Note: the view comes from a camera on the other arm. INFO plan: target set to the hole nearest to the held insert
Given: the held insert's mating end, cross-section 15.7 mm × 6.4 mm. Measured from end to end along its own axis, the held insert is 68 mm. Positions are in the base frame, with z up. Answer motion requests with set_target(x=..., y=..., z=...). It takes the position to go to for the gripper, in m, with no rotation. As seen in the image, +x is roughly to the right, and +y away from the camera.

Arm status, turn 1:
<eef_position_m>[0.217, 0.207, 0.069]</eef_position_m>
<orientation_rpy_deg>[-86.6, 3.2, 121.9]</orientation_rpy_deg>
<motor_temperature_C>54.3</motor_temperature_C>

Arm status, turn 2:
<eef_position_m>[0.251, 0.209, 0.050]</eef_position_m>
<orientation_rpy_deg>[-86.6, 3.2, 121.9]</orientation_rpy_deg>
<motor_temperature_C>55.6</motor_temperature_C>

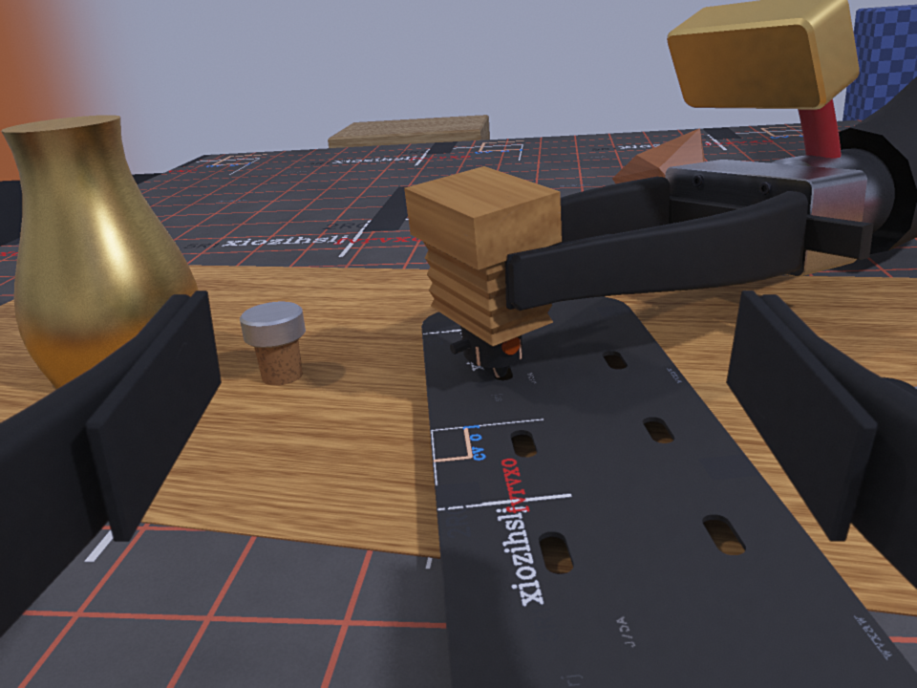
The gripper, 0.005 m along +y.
set_target(x=0.251, y=0.214, z=0.050)

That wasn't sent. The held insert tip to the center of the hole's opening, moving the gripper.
set_target(x=0.254, y=0.209, z=0.049)

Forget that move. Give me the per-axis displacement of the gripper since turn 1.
[0.034, 0.002, -0.019]

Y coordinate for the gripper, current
0.209 m
